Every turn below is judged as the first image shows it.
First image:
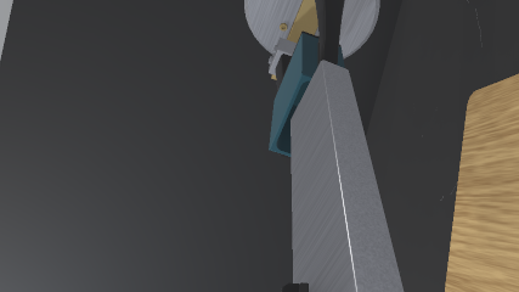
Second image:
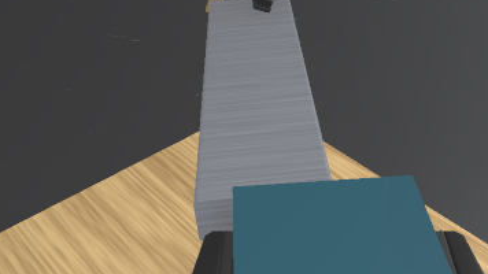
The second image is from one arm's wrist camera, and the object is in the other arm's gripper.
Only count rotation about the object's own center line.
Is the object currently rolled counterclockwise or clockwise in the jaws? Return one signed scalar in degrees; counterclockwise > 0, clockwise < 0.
-23
